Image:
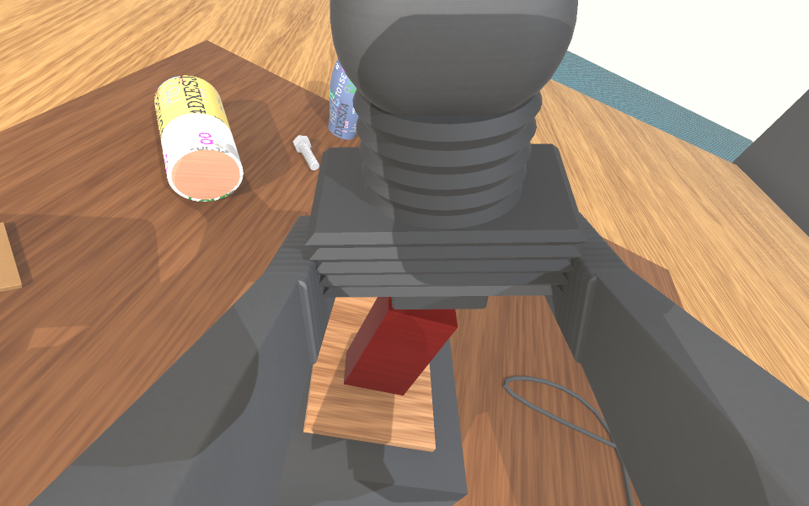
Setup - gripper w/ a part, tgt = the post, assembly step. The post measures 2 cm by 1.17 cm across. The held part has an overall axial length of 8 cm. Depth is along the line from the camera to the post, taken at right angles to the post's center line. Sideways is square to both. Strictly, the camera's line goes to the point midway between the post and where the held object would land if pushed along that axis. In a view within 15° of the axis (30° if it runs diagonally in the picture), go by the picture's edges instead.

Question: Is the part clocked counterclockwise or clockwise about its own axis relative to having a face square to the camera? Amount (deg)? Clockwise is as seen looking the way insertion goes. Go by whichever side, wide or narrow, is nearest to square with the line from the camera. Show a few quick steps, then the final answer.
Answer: Across its bottom, its midline runs from [393, 284] to [483, 283]
Square to the camera, that would run from [393, 282] to [484, 286]
So it's rolled about 4° counterclockwise
=> 4° counterclockwise

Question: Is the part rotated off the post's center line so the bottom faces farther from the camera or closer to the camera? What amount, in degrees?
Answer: 19° farther

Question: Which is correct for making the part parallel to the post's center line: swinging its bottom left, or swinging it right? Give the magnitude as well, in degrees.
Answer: 18° left

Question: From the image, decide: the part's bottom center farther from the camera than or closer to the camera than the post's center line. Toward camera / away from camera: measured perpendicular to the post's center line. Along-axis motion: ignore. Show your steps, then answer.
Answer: Bottom at [438, 284], post at [422, 302]
Gap along the axis ≈ 6.7 mm
Pushed straight on, it lands at [427, 299]
Its miss has a component of 4.8 px farther from the camera
Scale that way ≈ 2.47 px/mm
Offset = 4.8 / 2.47 = 1.9 mm
=> farther

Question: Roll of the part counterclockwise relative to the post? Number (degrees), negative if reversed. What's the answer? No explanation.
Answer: -1
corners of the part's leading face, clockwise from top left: [393, 261], [481, 260], [487, 309], [392, 310]
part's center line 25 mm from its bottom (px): [441, 220]
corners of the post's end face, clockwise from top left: [388, 277], [453, 294], [457, 327], [388, 310]
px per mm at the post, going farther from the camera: 2.5
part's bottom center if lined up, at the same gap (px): [433, 286]
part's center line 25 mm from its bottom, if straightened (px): [484, 216]
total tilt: 26°
